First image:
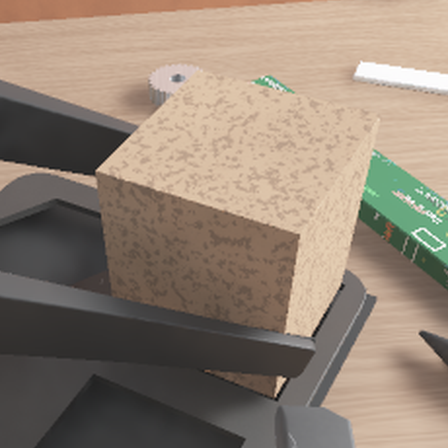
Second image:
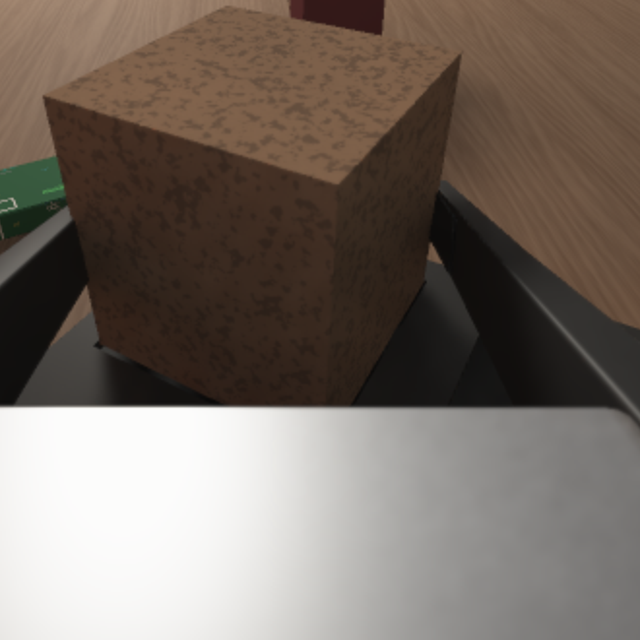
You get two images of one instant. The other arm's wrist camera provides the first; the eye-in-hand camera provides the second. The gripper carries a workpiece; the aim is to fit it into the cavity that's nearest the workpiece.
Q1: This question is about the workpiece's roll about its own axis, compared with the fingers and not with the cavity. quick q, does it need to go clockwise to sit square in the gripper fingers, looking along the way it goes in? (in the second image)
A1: no
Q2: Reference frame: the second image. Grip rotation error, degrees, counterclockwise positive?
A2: -29.3°
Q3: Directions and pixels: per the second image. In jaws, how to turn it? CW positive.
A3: -29.3°
